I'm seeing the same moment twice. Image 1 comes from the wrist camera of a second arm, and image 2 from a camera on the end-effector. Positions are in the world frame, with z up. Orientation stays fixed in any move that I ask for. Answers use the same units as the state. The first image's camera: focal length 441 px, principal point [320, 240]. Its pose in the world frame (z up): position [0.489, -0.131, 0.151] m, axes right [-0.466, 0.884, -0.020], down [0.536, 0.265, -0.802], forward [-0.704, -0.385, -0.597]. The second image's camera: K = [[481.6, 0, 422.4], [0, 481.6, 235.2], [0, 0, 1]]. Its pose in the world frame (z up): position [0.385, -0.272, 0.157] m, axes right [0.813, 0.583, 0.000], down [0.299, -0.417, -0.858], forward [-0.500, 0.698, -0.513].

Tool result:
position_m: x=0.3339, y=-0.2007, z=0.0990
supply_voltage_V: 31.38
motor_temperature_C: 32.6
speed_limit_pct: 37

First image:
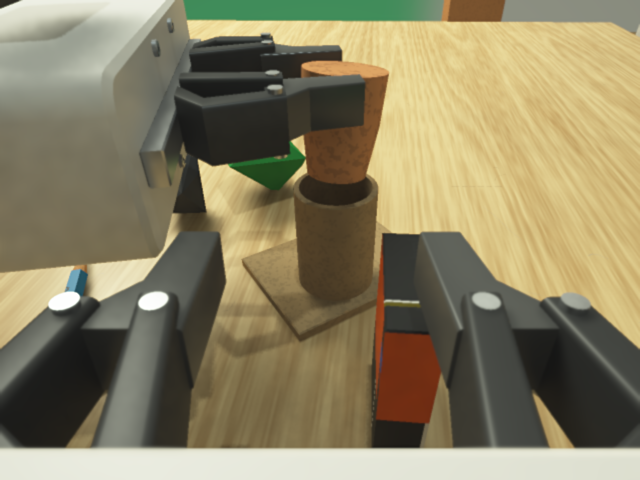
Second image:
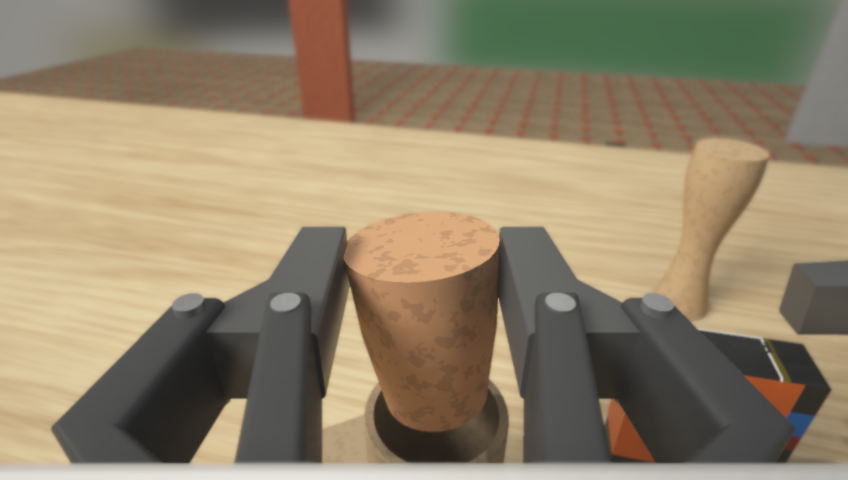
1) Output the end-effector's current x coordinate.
0.3339
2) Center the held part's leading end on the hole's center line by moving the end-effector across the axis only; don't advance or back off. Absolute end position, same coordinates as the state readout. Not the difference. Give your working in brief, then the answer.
Now at x=0.3339, y=-0.2007, z=0.0990
Move by x=0.0003, y=-0.0002, z=0.0000
x: 0.3339 + 0.0003 = 0.3342
y: -0.2007 - 0.0002 = -0.2009
z: 0.0990 + 0.0000 = 0.0990
Answer: x=0.3342, y=-0.2009, z=0.0990
